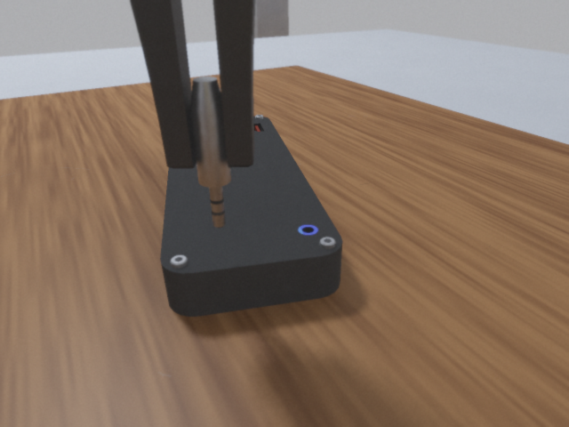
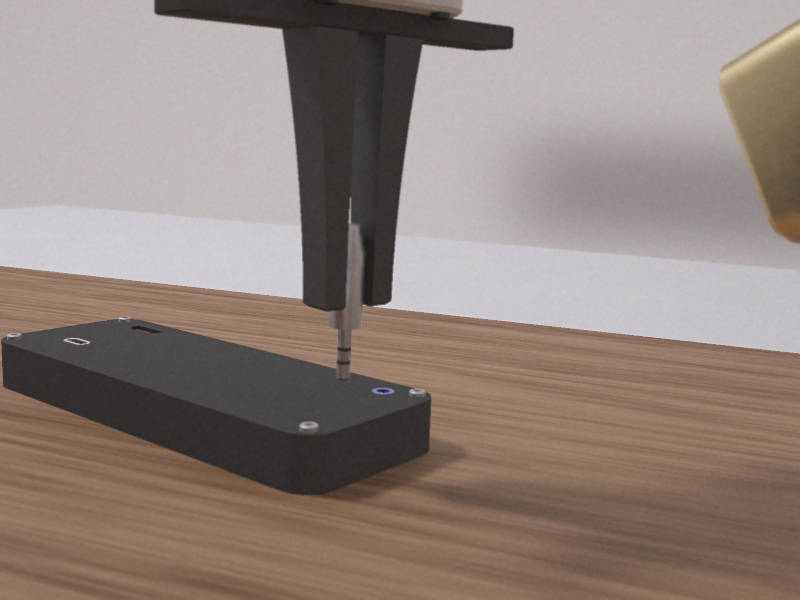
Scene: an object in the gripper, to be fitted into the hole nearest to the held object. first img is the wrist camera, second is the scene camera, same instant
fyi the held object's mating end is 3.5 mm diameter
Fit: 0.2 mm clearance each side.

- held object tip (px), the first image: (219, 225)
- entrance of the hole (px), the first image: (308, 229)
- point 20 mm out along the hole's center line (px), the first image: (308, 172)
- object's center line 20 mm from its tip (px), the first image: (212, 159)
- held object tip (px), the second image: (342, 379)
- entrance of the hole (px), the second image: (383, 391)
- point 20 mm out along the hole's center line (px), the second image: (385, 323)
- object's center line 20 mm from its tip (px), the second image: (346, 303)
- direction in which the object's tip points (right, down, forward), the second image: [-0.05, 0.98, 0.19]
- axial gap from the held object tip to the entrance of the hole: 11 mm
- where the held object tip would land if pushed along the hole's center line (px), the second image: (341, 418)
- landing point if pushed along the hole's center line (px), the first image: (222, 257)
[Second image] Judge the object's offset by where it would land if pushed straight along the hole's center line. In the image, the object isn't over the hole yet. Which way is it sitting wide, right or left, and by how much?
Left, 11 mm
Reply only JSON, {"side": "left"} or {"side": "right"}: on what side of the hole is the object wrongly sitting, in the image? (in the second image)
{"side": "left"}
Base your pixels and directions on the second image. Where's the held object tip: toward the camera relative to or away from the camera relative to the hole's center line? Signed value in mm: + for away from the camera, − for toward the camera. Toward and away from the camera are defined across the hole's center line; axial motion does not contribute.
-27
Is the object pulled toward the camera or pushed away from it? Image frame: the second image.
pulled
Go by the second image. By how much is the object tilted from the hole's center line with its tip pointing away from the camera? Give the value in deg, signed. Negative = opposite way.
1
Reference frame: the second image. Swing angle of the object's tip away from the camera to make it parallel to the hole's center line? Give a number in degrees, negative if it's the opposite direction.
-1
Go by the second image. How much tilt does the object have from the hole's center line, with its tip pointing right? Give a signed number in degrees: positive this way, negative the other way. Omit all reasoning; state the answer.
-1
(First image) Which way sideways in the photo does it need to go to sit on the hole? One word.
right
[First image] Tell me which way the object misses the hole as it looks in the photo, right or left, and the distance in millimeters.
Left, 26 millimeters
